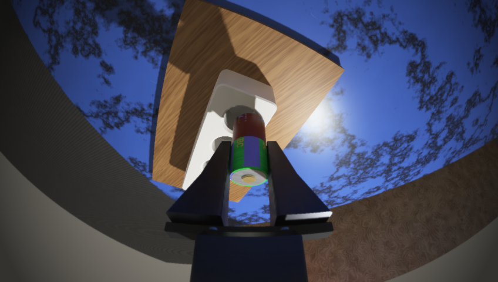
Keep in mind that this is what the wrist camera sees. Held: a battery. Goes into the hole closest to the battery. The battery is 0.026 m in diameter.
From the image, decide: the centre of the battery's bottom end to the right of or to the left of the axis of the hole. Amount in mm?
right, 7.1 mm
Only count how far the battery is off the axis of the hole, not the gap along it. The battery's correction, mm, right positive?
-7.1 mm
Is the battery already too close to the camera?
No
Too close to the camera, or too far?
Too far.
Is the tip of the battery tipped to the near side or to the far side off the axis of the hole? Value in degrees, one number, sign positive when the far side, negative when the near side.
-6
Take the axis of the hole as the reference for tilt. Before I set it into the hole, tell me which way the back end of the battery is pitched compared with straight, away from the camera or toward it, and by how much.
Away from the camera by 6°
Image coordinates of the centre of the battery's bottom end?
(249, 124)
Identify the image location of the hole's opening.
(240, 121)
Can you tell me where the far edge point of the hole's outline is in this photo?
(240, 134)
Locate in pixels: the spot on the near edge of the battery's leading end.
(249, 112)
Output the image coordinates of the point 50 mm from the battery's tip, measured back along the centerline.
(248, 178)
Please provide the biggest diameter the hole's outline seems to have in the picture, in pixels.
34 px
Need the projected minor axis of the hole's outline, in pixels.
27 px
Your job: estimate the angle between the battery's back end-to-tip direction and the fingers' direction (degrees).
11 deg
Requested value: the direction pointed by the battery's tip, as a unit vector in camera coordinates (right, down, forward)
[0.00, -0.77, 0.63]
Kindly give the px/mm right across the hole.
1.2
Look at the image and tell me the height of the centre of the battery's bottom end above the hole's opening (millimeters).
1.5 mm
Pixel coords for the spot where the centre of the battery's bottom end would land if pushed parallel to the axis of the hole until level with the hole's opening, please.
(249, 123)
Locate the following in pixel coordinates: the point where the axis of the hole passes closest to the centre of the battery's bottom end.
(240, 122)
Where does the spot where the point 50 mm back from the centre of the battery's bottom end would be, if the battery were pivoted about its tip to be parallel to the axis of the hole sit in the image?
(249, 173)
